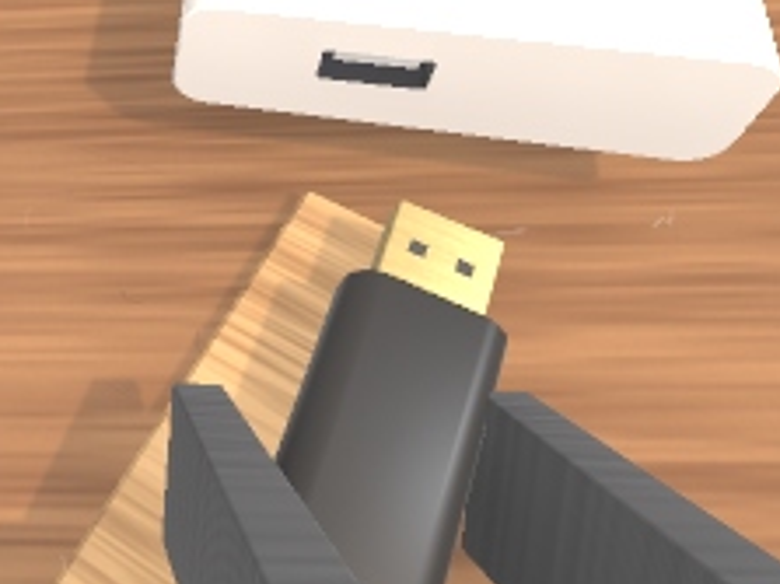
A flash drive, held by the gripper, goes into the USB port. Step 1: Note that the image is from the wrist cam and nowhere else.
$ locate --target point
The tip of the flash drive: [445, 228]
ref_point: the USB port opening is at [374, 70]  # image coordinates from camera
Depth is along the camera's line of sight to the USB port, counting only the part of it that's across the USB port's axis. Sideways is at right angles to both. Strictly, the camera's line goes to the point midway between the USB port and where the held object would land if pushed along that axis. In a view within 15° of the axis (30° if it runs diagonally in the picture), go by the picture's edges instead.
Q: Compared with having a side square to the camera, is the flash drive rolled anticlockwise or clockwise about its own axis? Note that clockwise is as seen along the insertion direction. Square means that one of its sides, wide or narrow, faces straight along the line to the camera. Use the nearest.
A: Clockwise

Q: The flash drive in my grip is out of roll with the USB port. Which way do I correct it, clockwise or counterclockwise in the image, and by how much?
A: Counterclockwise, by 6.9°.

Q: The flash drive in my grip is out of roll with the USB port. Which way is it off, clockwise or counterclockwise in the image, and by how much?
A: Clockwise, by 6.9°.

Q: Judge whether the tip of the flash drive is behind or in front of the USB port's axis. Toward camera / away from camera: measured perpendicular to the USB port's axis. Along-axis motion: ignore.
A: Behind

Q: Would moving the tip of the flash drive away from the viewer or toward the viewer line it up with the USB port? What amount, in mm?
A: Toward, 12.0 mm

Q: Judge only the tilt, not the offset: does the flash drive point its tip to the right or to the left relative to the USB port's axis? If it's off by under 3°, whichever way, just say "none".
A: Right

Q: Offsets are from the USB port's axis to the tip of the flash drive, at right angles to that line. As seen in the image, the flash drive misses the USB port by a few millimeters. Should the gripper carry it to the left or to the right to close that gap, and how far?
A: To the left, 7.2 mm

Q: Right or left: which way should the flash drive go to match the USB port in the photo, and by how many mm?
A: Left, 7.2 mm
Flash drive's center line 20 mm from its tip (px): [400, 371]
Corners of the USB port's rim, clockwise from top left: [323, 49], [438, 62], [425, 90], [315, 77]

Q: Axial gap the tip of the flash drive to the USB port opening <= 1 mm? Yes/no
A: No
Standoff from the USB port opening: 14.8 mm
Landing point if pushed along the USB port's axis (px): [440, 129]
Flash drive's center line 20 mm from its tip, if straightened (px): [452, 385]
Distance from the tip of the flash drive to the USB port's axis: 14.0 mm
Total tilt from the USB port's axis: 14.8°
